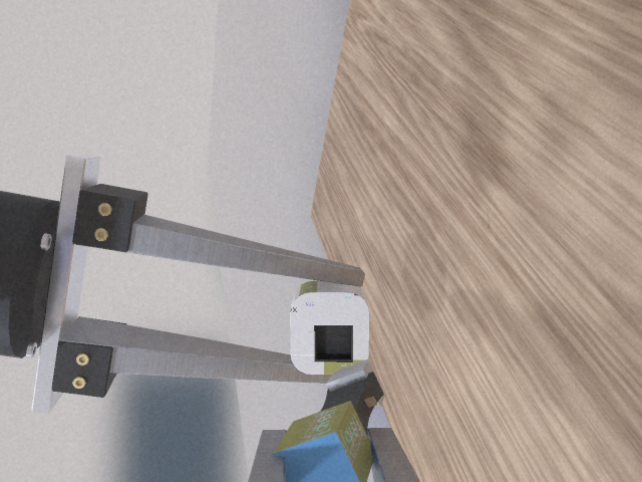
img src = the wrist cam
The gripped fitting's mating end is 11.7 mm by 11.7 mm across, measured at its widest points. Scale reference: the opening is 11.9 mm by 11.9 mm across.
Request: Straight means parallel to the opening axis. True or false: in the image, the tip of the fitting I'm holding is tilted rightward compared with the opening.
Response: True
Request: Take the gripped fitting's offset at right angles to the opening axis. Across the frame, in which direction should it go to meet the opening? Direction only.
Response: left
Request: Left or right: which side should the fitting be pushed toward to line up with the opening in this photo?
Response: left
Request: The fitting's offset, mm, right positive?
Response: 7 mm
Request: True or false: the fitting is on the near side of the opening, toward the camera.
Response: False
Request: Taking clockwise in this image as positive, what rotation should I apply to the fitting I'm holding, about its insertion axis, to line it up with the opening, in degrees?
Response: +26°
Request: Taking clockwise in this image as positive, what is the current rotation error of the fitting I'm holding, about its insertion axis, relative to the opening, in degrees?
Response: -26°
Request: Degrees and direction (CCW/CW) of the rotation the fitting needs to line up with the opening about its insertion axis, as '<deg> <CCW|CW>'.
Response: 26 CW
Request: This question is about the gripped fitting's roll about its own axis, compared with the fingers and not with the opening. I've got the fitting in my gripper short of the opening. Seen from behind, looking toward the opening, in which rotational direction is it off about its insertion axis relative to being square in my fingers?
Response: Counter-clockwise
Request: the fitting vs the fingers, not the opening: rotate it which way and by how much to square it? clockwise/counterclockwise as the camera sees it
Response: clockwise, 26°
